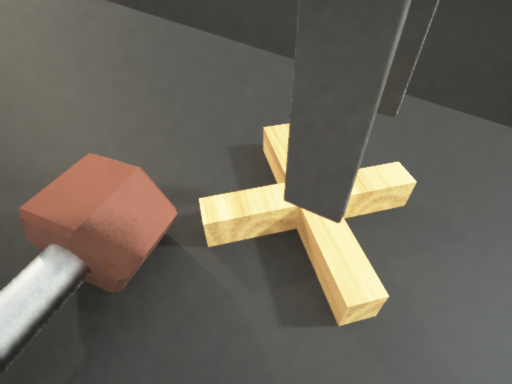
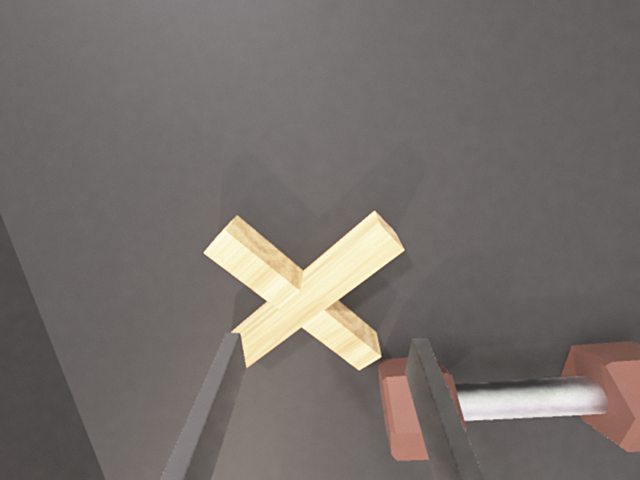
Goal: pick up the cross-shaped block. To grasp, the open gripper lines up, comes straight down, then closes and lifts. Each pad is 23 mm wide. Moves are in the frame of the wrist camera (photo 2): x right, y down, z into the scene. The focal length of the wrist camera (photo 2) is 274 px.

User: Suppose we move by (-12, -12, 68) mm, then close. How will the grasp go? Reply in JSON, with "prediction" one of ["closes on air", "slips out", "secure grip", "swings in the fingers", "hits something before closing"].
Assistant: {"prediction": "secure grip"}
